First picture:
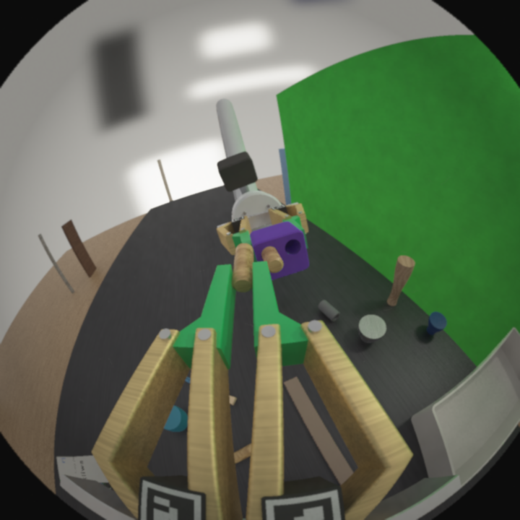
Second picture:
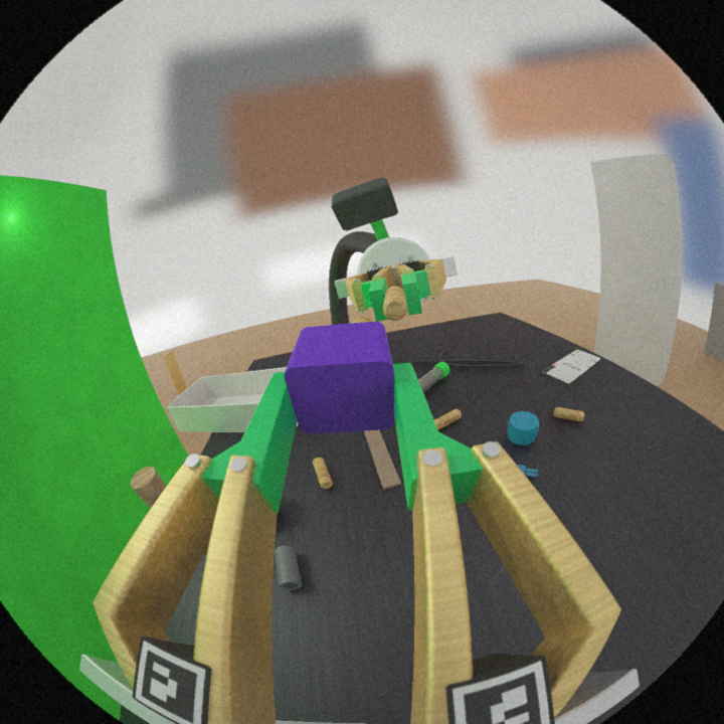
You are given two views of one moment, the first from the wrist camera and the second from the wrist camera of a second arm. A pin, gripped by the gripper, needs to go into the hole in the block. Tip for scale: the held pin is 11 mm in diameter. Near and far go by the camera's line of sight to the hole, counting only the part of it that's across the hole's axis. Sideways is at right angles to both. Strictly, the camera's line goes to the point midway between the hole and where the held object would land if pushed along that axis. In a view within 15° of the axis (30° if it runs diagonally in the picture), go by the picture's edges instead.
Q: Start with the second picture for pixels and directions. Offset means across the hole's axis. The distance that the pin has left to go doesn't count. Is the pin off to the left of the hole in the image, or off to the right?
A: It's off to the right.

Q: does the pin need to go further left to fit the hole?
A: yes

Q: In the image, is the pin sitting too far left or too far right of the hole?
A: Right

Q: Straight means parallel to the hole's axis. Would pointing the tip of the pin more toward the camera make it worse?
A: Yes

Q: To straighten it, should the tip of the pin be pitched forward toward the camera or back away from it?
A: The tip should be pitched back away from the camera.

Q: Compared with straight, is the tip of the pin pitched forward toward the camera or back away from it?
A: The tip is pitched forward toward the camera.

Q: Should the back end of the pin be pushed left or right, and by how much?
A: Left, 8°

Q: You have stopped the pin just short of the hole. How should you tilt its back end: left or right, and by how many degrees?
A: Left, 8°

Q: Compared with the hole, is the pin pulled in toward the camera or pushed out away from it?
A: Pulled in

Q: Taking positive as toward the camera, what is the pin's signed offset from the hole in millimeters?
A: +13 mm
